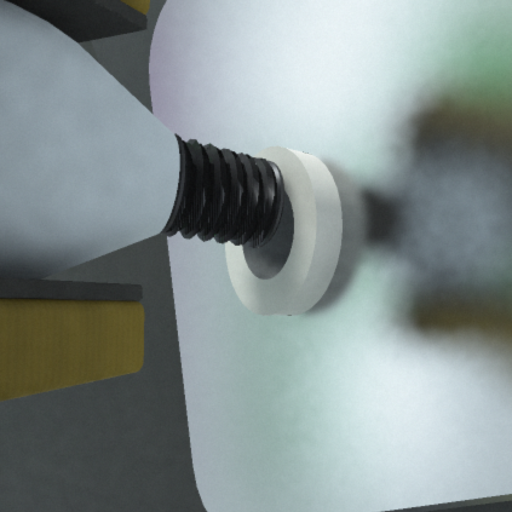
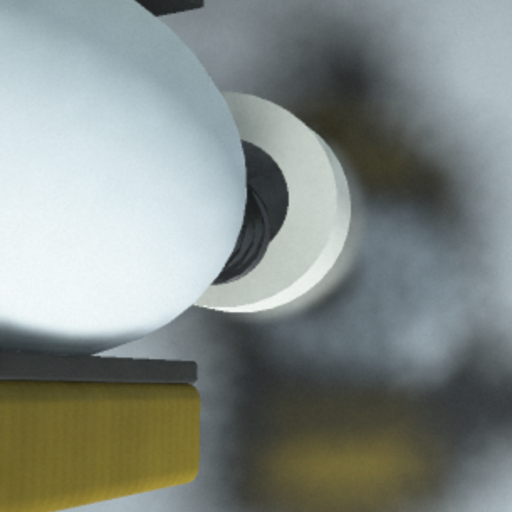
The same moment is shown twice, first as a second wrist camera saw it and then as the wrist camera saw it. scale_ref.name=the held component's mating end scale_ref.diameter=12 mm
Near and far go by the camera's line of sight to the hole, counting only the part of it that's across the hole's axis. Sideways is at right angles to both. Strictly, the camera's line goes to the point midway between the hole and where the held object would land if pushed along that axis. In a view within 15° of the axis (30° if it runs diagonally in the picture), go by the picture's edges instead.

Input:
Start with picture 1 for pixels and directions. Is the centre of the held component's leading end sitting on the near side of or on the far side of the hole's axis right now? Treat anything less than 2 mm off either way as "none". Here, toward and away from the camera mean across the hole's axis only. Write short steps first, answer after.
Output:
Picture 1: leading end at [264, 205], hole at [266, 231]
Picture 2: leading end at [210, 229], hole at [223, 198]
Let g be the gap along the axis, d the offset away from picture 1's camera, and s the offset downward in picture 1
s ≈ -3.4 mm
In picture 1 it looks 0.5 mm out along the axis: 0.88 g + 0.48 d + 0.01 s = 0.5
In picture 2 it looks -0.3 mm out along the axis: 0.51 g - 0.83 d + 0.23 s = -0.3
Solving: g = 0.7 mm, d = -0.2 mm
Answer: none
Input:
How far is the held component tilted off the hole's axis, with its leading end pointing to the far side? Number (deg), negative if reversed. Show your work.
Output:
If it were straight, the held component would be seen about 61° from end-on
It's seen about 67° from end-on
Its rear end leans 67 - 61 = 6° to the far side, so its leading end points to the near side
Answer: -6
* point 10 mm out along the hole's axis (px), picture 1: [185, 221]
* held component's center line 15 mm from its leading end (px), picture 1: [129, 177]
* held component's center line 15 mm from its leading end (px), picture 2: [121, 199]
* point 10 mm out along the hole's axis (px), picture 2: [160, 169]
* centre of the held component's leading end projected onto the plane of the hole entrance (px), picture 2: [214, 230]
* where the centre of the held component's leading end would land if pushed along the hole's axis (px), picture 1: [269, 205]
